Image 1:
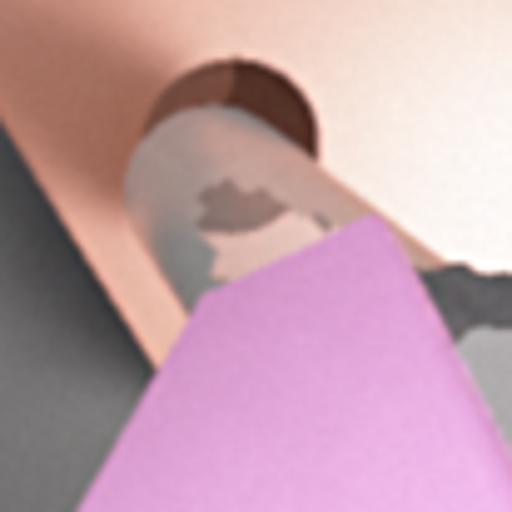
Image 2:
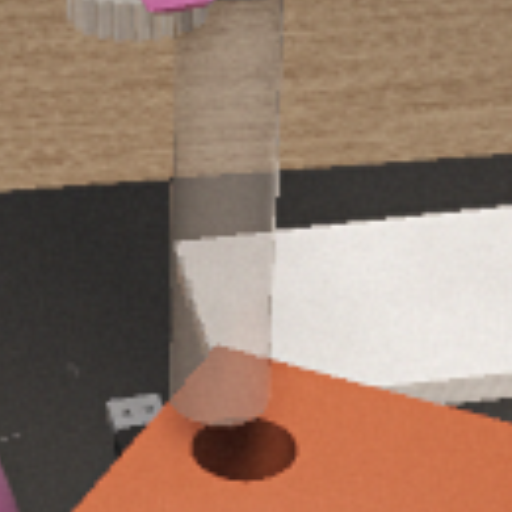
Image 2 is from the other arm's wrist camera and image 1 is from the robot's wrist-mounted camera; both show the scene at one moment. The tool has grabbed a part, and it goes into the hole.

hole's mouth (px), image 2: [243, 448]
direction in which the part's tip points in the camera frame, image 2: [0.03, 0.91, 0.42]

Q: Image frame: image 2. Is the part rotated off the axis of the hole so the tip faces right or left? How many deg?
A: left, 2°

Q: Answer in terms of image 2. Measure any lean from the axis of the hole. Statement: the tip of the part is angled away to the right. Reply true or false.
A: false
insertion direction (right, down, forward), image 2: [0.07, 0.88, 0.48]
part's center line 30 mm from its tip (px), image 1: [273, 258]
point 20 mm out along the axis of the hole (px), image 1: [280, 196]
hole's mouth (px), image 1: [232, 147]
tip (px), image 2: [218, 403]
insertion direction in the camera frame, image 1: [-0.33, -0.30, 0.90]
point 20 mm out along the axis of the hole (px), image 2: [243, 354]
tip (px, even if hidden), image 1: [210, 191]

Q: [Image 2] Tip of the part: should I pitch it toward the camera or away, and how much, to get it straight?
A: Away, 4°
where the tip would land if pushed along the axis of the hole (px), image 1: [193, 171]
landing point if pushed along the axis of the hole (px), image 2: [219, 441]
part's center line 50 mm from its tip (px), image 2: [225, 142]

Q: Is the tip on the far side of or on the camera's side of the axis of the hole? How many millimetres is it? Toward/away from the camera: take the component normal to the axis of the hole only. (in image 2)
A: far side, 2.0 mm

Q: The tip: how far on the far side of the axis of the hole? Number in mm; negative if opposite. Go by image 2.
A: 2.0

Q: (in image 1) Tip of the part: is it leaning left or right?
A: Right.

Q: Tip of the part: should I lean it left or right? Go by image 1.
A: Left.
